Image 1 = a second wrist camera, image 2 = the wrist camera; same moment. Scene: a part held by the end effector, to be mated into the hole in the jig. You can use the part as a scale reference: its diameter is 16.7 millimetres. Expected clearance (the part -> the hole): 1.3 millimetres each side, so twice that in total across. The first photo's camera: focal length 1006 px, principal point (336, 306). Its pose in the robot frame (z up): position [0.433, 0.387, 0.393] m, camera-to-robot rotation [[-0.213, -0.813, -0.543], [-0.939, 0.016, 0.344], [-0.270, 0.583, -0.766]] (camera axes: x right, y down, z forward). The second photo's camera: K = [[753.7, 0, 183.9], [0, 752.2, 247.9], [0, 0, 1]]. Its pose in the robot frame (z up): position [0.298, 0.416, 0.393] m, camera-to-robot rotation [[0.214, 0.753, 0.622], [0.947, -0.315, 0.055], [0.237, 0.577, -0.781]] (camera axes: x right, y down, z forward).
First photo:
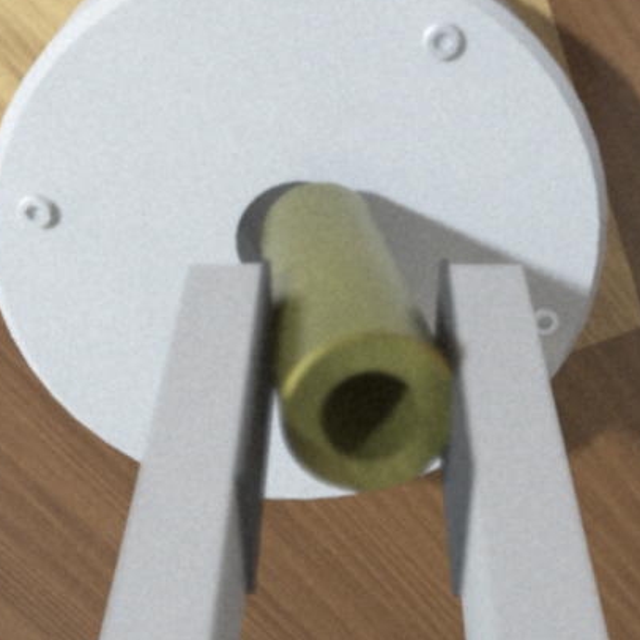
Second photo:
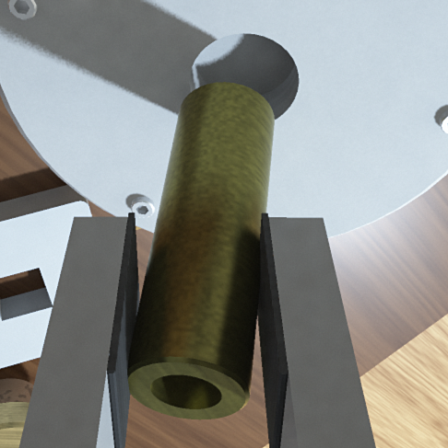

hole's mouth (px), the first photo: (300, 241)
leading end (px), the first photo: (320, 239)
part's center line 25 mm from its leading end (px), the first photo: (339, 305)
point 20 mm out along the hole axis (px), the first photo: (302, 309)
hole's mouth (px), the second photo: (243, 83)
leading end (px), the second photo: (226, 120)
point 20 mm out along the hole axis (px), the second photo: (241, 151)
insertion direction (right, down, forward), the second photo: [0.07, -0.69, 0.72]
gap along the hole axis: 6.6 mm
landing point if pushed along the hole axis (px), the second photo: (227, 99)
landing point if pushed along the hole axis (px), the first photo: (319, 220)

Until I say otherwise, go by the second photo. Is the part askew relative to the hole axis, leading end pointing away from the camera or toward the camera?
toward

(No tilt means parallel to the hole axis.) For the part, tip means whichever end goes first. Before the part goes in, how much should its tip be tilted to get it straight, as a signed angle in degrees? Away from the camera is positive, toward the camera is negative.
+8°

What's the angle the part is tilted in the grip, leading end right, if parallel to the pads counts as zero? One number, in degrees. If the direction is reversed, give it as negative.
7

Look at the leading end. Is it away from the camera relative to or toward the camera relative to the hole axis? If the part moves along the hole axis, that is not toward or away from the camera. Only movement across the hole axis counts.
away

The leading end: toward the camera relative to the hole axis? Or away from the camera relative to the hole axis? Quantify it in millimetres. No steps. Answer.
3.4 mm away

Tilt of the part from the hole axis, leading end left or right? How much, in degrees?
4° right

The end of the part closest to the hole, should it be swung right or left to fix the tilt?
It should be swung left.
